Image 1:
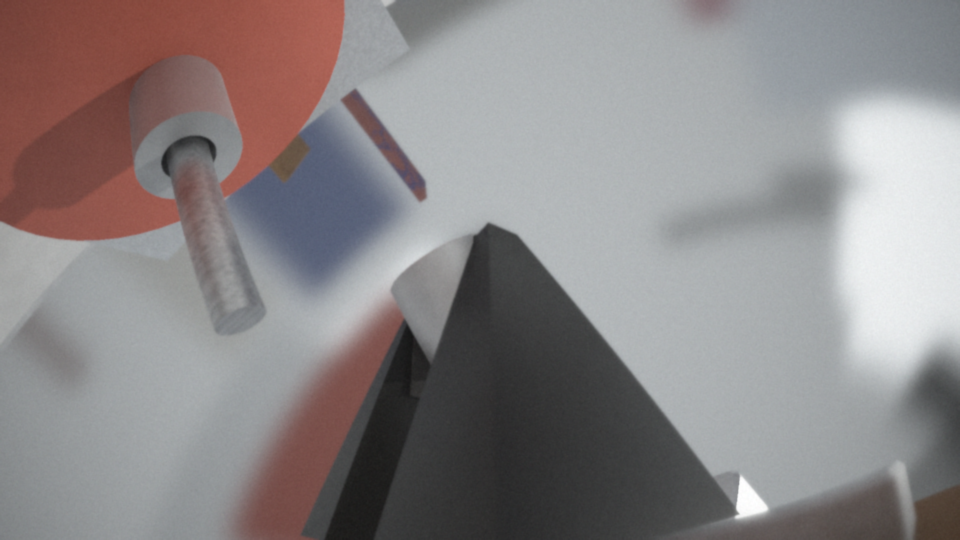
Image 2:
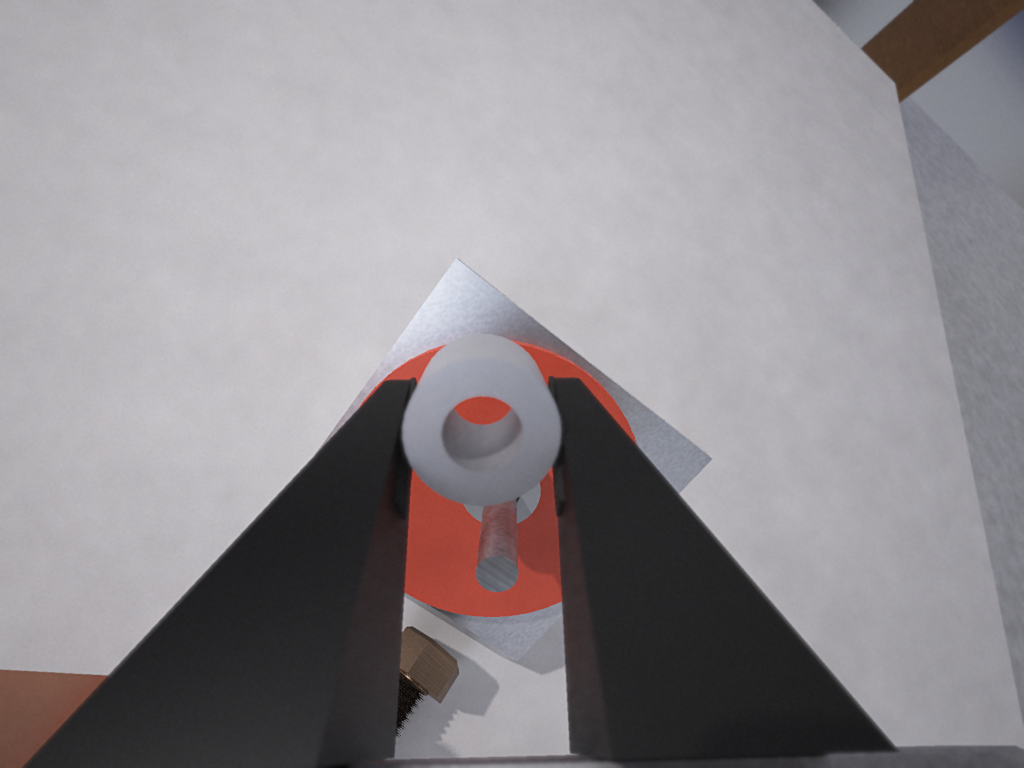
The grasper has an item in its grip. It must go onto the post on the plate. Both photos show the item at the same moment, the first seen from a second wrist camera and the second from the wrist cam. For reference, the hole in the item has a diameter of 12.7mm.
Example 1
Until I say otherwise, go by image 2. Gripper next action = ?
Swing the item's back end 3 degrees left, pivoting on its leading end. Shift the item 6.2 mm right and 43.2 mm to the far side. Then guide it straight on.
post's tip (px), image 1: (240, 321)
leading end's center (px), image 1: (440, 264)
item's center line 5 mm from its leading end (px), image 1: (452, 283)
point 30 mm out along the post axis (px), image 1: (323, 487)
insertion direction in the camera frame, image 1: [-0.54, -0.81, 0.23]
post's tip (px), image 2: (497, 574)
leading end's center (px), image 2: (482, 394)
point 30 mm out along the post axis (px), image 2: (492, 691)
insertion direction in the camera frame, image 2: [0.00, -0.27, 0.96]
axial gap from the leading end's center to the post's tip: 2.0 mm
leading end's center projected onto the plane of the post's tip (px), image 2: (483, 392)
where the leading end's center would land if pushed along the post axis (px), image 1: (436, 256)
